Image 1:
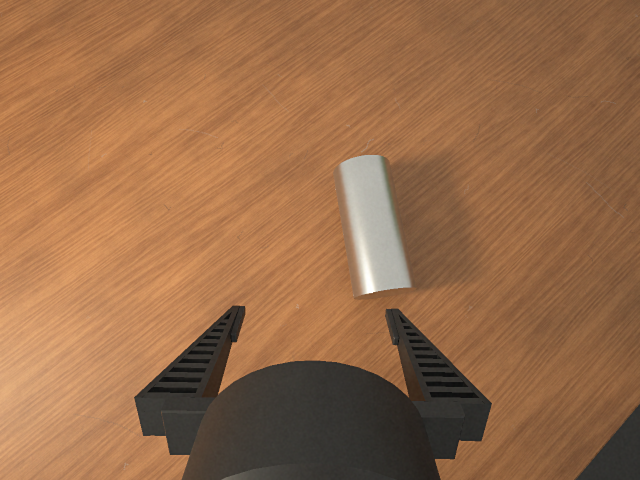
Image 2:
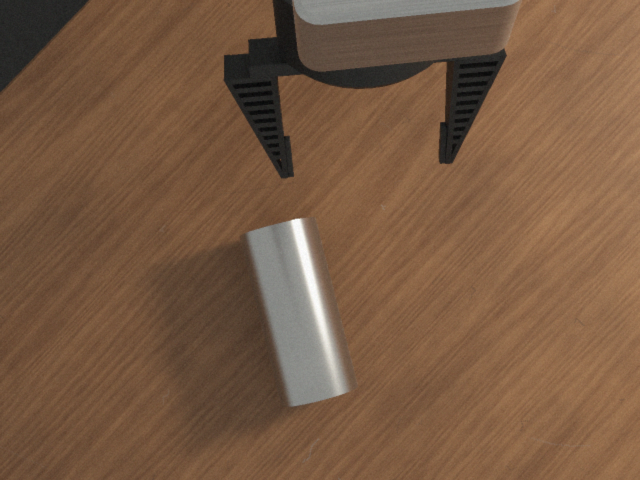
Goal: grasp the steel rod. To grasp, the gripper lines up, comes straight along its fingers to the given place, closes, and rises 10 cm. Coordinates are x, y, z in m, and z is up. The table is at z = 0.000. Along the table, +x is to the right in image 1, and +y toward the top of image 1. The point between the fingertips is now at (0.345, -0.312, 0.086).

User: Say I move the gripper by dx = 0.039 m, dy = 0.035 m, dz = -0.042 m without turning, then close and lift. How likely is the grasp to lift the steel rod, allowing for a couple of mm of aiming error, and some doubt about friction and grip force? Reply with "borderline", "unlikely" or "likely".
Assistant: unlikely
